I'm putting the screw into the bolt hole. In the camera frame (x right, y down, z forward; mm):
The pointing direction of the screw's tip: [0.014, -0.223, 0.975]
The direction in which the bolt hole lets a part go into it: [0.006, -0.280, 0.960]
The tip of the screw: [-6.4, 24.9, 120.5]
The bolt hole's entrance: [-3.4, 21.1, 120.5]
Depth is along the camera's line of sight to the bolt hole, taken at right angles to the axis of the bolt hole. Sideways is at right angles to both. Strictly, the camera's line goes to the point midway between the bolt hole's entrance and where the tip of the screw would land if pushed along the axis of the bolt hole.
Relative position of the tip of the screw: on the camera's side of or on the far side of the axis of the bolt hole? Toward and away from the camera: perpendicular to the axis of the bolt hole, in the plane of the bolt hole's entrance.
far side

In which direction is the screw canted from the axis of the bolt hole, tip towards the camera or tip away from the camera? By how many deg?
away, 3 degrees

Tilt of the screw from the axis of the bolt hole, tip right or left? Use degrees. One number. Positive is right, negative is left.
1

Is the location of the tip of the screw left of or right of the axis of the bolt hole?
left
